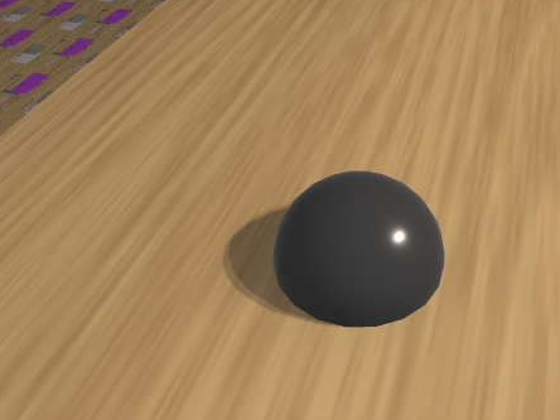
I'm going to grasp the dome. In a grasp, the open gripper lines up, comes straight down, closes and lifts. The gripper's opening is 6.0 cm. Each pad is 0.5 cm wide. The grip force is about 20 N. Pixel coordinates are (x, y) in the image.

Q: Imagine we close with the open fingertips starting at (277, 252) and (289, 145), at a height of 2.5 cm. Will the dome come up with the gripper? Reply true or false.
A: false
